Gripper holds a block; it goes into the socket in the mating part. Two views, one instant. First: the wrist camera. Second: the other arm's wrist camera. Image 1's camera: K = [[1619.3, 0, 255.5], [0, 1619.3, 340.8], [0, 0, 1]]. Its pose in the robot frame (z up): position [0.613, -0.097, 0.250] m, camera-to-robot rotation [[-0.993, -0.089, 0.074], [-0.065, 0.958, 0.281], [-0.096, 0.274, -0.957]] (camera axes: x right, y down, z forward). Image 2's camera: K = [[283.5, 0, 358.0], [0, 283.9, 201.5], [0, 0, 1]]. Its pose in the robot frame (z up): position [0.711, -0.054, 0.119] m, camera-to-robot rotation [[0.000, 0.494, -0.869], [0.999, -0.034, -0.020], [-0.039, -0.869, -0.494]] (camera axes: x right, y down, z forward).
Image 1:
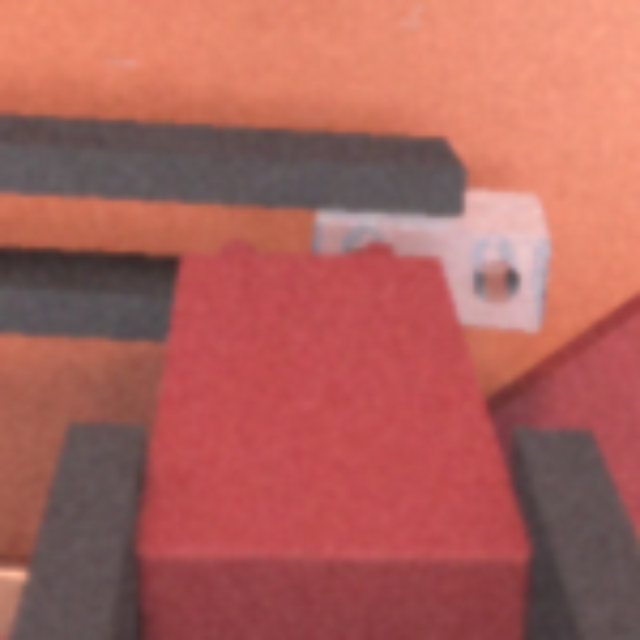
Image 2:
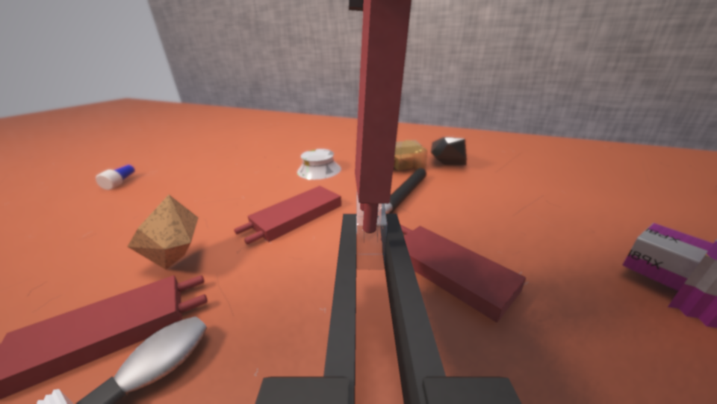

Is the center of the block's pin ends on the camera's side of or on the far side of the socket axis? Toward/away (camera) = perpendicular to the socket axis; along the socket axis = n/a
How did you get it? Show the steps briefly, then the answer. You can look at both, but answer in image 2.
Image 2: leading end at (367, 219), socket at (370, 205)
Image 1: leading end at (307, 257), socket at (427, 276)
Let g be the gap along the axis, d the offset away from image 2's camera, and s the offset to the right in image 2
s ≈ -1.2 mm
In image 2 it looks -5.3 mm out along the axis: 0.86 g + 0.51 d = -5.3
In image 1 it looks -14.3 mm across the axis (right is positive): 0.99 d - 0.12 s = -14.3
Solving: g = 2.5 mm, d = -14.6 mm
So: camera's side

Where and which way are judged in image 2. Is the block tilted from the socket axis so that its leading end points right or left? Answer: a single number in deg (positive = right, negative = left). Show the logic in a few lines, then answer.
Leading end at (367, 219)
50 mm back along its center line: (378, 72)
If it were straight, that would be at (370, 73)
The difference has a component of 8.5 px right
At about 3.4 px/mm, that's 8.5 / 3.4 = 2.5 mm
Its back end leans asin(2.5 / 50) = 3° that way, so its leading end points left
So: -3

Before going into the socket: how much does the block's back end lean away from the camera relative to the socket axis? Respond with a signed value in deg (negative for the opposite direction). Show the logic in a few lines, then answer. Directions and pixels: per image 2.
If it were straight, the block would be seen about 56° from end-on
It's seen about 62° from end-on
Its back end leans 62 - 56 = 6° away from the camera, so its leading end points towards the camera
So: 6

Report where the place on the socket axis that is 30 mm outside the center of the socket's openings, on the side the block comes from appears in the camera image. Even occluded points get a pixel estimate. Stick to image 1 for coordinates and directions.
(426, 356)

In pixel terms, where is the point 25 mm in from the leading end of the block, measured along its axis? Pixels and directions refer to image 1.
(312, 333)

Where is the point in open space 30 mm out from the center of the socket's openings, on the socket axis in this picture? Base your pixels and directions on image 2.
(372, 135)

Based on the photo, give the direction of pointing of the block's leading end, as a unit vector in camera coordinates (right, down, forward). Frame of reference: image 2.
[-0.06, 0.91, 0.41]

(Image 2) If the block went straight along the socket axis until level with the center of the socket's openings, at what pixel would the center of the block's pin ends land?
(367, 224)

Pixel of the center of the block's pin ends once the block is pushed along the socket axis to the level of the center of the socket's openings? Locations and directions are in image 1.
(309, 251)

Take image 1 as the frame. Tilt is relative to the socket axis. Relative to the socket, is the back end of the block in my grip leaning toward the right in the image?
Yes
